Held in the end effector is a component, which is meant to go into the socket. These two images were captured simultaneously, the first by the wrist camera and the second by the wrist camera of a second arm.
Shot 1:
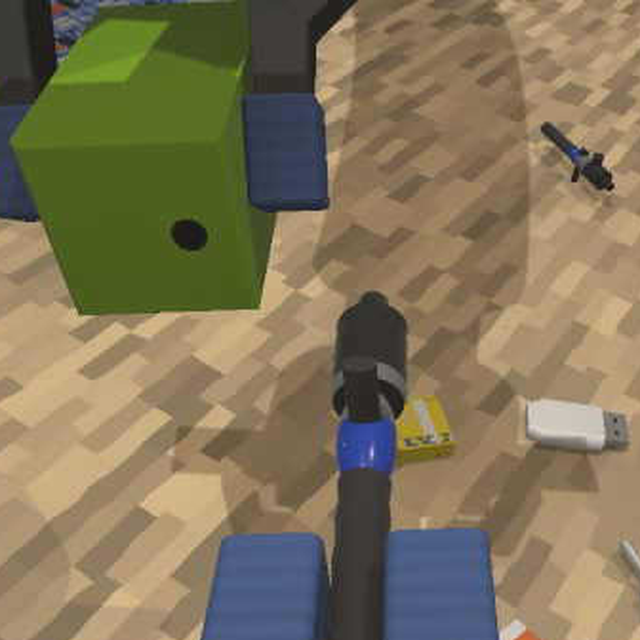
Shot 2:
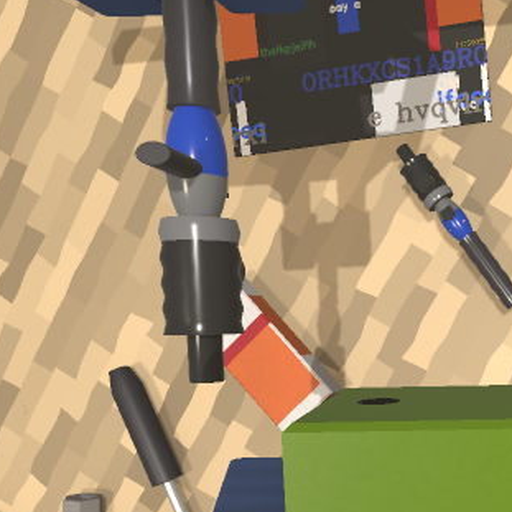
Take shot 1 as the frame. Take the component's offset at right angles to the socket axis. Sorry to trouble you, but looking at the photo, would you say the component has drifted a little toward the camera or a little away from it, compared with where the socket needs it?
away

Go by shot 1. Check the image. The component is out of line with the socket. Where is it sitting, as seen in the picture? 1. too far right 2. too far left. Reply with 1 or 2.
1

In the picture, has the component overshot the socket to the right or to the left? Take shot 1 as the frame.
It has overshot to the right.
